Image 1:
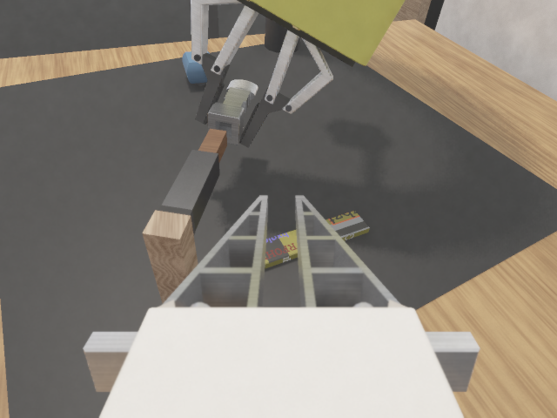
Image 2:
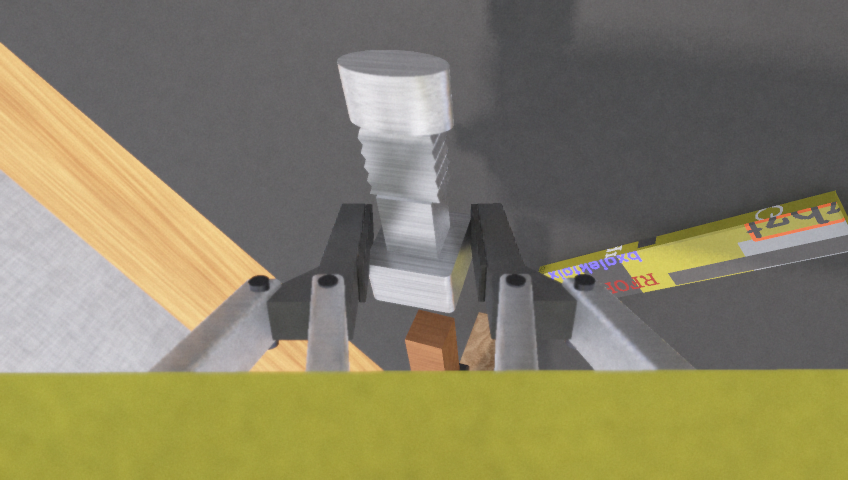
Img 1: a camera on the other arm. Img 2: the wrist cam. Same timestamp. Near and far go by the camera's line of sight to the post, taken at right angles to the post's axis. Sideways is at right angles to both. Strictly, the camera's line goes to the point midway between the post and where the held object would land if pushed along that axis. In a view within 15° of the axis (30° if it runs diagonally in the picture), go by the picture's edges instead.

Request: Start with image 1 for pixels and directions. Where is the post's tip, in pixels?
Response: [218, 137]
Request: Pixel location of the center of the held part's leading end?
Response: [223, 129]
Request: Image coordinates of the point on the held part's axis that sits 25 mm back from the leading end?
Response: [231, 111]
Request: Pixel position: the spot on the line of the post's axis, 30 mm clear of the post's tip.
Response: [229, 114]
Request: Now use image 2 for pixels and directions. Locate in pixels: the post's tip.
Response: [429, 328]
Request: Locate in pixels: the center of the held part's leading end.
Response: [424, 274]
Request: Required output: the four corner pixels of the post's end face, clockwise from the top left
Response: [418, 309], [454, 317], [441, 348], [404, 339]
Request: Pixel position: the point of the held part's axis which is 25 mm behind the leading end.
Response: [414, 211]
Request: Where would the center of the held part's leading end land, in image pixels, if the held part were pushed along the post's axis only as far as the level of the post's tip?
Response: [430, 313]
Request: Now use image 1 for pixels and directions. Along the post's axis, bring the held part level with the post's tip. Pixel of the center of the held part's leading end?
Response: [216, 143]
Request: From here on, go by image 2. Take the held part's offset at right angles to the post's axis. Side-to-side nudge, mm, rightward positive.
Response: -0.9 mm
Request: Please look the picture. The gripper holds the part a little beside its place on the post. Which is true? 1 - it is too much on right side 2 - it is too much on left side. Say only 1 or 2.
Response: 1
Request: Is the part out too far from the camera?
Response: Yes
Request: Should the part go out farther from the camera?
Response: No
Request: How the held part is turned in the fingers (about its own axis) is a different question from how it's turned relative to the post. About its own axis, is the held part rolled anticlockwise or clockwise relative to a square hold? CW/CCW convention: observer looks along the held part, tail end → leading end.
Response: Clockwise
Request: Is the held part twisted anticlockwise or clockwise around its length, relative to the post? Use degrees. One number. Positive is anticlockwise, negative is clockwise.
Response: 3.5
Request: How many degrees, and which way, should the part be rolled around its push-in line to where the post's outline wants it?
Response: 3.5° clockwise.
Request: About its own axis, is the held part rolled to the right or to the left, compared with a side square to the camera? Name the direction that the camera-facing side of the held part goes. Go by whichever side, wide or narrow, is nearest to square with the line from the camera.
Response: Left
